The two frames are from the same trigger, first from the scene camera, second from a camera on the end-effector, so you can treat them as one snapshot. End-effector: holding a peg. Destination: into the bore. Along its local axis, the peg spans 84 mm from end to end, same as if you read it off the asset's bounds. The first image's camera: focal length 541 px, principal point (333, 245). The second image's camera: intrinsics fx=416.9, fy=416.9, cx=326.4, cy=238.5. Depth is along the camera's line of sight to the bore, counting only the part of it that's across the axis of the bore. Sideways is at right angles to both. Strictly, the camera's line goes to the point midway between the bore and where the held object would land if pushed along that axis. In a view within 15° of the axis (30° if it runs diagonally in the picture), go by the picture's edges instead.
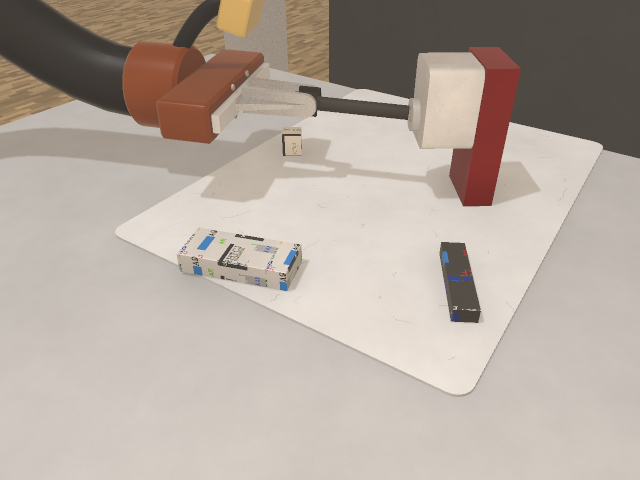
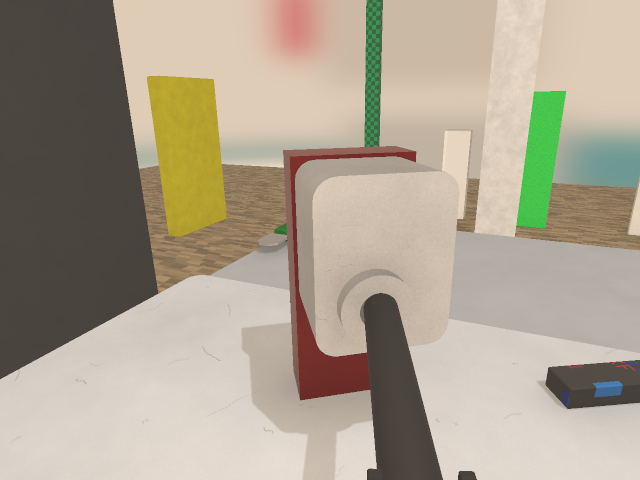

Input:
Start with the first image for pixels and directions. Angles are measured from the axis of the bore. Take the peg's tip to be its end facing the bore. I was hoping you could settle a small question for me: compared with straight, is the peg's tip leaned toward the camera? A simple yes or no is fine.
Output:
Yes

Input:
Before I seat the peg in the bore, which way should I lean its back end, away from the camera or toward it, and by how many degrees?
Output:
Toward the camera, by 13.1 degrees.

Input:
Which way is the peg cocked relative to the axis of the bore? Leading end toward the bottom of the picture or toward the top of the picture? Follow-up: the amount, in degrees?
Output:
down, 6.3°

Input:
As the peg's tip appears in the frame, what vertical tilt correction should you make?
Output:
Tip tilted up

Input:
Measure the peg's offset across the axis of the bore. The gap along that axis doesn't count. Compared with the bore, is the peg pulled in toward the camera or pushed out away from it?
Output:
Pulled in

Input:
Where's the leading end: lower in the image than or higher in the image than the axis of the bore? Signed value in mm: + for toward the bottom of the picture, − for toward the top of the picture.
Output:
-1

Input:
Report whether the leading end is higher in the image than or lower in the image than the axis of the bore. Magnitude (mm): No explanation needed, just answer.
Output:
higher, 1 mm
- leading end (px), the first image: (408, 112)
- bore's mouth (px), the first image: (410, 114)
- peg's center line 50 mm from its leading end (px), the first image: (347, 106)
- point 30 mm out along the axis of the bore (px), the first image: (373, 114)
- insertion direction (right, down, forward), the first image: [1.00, -0.02, 0.05]
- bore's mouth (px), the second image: (378, 311)
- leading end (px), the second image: (380, 308)
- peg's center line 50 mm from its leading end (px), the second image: (399, 416)
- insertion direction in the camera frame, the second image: [-0.21, -0.30, 0.93]
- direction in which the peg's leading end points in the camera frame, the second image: [0.05, -0.30, 0.95]
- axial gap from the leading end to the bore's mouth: 2 mm
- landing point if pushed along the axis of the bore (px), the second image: (379, 306)
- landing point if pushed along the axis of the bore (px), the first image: (410, 112)

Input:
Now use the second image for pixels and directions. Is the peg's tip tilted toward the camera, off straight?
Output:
No.

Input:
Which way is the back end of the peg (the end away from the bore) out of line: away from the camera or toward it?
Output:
Toward it
